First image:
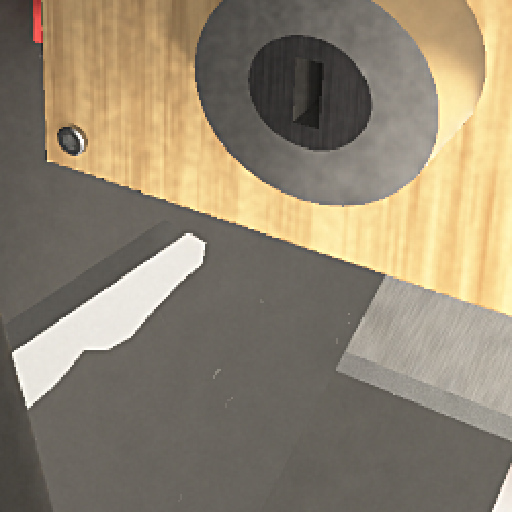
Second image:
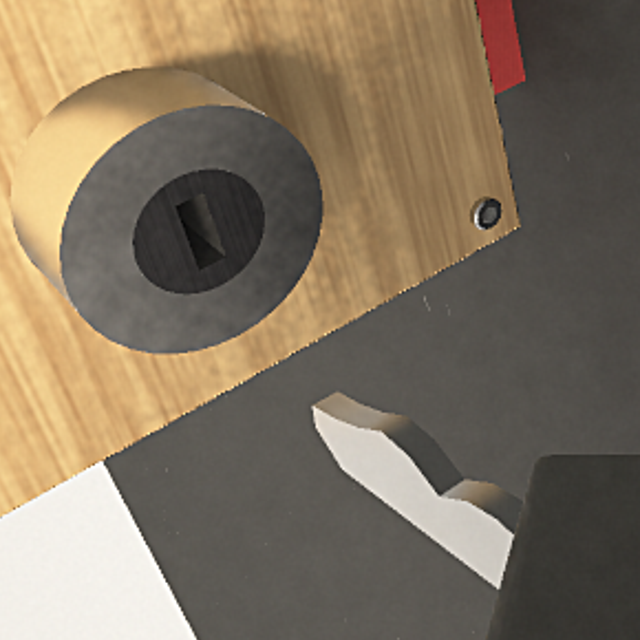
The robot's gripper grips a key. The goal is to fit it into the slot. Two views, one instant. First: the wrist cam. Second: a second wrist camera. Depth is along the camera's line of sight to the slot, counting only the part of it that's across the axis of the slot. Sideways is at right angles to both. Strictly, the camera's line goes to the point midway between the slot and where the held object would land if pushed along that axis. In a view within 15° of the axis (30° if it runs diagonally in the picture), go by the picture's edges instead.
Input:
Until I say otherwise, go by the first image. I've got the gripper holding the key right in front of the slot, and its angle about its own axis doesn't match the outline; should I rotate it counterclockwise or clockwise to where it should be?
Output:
Rotate it 7° counterclockwise.

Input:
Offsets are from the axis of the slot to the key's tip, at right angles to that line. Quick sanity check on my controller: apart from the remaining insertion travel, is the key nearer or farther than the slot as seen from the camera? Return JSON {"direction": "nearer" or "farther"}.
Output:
{"direction": "nearer"}

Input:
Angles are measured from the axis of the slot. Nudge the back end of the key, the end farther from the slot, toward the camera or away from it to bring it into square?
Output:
Toward the camera

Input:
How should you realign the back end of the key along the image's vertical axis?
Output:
Tilt it down

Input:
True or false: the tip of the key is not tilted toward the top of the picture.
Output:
True

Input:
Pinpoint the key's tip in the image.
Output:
(191, 246)

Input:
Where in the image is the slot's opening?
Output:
(307, 93)

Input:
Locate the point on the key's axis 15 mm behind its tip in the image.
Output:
(77, 326)

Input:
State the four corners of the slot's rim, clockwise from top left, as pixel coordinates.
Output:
(295, 57), (323, 63), (319, 128), (292, 121)

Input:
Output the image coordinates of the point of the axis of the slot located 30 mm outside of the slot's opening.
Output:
(161, 217)

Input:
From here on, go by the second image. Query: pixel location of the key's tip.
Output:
(326, 409)

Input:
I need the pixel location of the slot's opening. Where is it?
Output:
(201, 232)

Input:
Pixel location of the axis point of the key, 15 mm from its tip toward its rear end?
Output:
(448, 497)

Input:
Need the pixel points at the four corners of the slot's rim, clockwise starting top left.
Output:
(175, 205), (203, 193), (226, 257), (199, 270)

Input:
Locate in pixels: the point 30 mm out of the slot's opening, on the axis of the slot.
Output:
(357, 361)

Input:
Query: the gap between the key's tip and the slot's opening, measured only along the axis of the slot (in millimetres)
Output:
32.9 mm

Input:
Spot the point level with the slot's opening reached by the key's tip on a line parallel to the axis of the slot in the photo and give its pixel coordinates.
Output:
(157, 255)

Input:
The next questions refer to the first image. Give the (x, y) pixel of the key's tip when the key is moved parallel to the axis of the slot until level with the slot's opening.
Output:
(351, 101)
